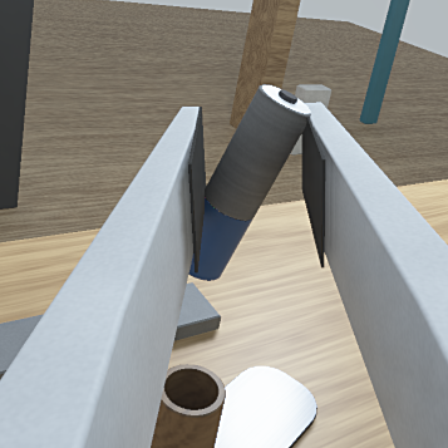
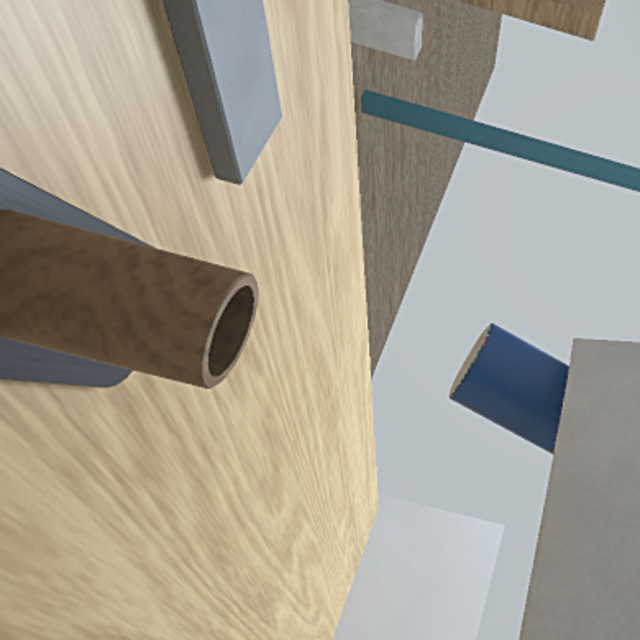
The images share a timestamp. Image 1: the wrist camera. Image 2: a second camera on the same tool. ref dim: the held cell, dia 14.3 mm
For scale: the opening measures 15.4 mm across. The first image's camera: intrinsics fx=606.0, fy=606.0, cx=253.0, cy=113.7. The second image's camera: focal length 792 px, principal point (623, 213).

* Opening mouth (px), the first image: (191, 388)
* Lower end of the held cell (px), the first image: (196, 262)
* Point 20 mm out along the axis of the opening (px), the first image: (203, 328)
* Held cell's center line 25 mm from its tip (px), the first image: (239, 184)
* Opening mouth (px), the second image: (232, 330)
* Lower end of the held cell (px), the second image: (469, 359)
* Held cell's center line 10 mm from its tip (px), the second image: (520, 387)
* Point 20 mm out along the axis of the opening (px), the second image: (352, 361)
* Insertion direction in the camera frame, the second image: [-0.96, -0.27, -0.09]
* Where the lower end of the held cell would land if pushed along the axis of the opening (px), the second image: (240, 299)
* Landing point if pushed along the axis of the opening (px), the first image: (174, 381)
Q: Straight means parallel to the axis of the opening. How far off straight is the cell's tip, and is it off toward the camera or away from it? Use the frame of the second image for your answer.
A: 8°, toward the camera
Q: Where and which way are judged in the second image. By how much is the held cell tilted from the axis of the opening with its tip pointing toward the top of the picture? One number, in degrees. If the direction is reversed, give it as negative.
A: 14
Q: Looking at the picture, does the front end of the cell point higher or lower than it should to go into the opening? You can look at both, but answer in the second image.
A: higher
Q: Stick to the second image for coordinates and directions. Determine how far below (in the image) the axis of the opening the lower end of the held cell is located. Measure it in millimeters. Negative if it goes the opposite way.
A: -5.2
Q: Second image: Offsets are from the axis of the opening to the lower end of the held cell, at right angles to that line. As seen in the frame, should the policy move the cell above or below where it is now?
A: Below
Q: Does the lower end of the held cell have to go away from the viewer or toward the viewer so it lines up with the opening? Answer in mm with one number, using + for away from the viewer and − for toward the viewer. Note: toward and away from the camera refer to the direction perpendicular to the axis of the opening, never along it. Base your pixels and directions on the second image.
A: 1.3
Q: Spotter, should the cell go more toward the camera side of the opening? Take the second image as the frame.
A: No
